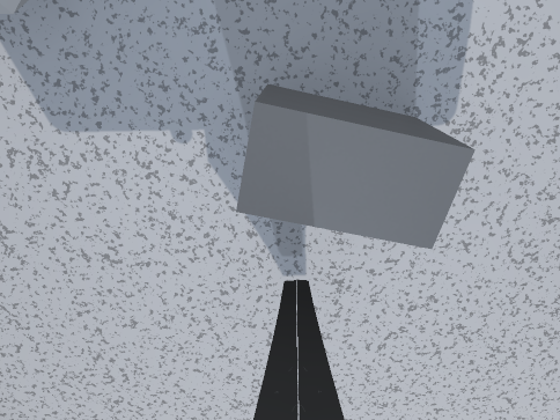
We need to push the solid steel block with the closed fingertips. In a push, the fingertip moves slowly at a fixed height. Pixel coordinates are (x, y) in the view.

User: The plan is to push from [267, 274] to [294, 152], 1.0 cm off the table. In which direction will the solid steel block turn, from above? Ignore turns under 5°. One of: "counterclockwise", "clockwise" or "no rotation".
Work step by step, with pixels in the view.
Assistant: In the view, it goes mostly up.
The center of mass is at [340, 156]. Projected to the push's height, it's at [336, 149].
The push's line passes left of the center of mass.
Pushing up, left of the center of mass, turns it clockwise.
Answer: clockwise
